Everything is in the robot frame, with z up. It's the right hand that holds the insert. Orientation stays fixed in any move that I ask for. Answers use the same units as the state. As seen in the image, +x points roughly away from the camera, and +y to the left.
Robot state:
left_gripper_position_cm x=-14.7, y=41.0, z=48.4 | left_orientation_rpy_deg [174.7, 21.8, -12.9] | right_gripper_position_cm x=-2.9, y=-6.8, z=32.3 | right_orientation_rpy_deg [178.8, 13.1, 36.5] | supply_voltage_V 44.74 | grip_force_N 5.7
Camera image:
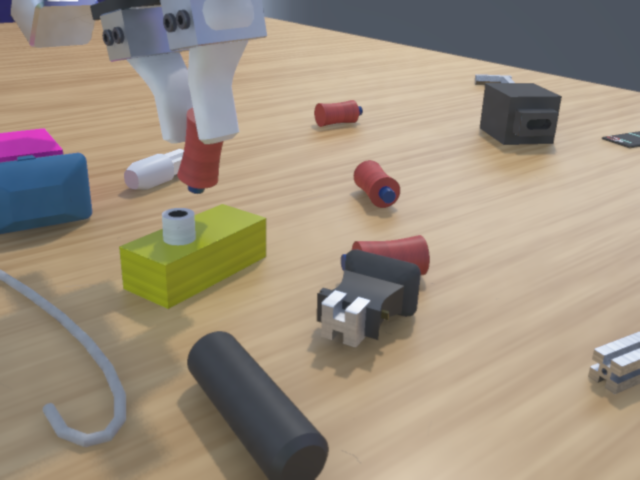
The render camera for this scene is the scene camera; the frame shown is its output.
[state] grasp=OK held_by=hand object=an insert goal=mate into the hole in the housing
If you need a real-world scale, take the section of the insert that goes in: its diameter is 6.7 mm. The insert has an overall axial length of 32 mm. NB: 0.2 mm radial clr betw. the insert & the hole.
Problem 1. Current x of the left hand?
-14.7

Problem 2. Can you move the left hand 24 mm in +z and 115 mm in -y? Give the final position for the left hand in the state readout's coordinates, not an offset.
x=-14.7, y=29.5, z=50.8
